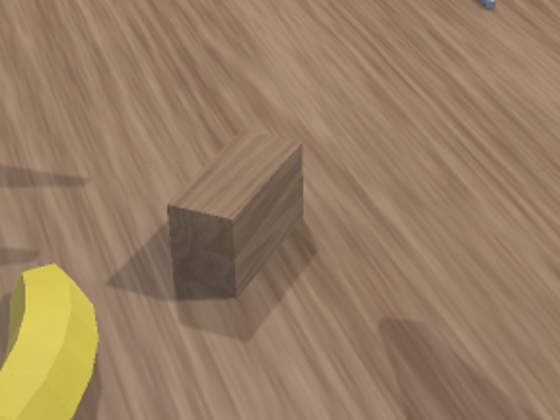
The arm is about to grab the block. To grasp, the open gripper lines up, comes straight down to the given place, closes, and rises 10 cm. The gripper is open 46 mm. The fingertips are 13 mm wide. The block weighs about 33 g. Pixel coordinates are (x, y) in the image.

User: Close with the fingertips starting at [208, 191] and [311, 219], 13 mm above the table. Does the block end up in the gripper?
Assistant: Yes.
